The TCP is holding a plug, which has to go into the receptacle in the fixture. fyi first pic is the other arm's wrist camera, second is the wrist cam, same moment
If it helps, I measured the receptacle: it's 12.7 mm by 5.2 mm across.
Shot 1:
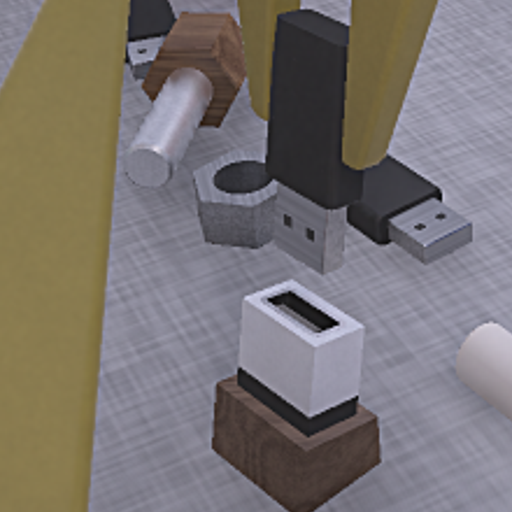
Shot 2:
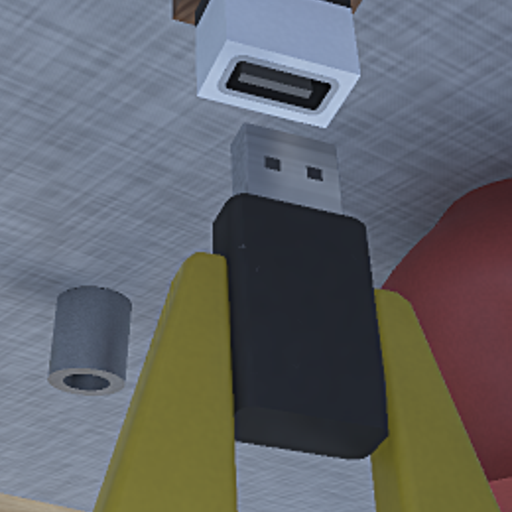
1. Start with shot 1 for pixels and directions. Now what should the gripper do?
It's lined up and straight, so guide it straight in.
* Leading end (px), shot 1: (307, 256)
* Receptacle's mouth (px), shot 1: (303, 311)
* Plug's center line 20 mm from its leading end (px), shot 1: (316, 139)
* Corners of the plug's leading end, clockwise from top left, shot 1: (272, 245), (293, 238), (343, 268), (321, 276)
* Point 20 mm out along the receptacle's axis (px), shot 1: (312, 196)
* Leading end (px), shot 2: (283, 143)
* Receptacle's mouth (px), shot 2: (278, 85)
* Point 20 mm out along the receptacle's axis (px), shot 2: (288, 211)
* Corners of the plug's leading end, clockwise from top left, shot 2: (243, 120), (336, 143), (320, 166), (229, 144)
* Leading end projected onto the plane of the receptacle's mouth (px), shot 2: (278, 86)
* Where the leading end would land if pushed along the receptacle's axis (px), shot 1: (303, 311)

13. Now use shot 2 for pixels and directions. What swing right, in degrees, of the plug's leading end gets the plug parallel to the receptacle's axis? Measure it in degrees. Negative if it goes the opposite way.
-0.2
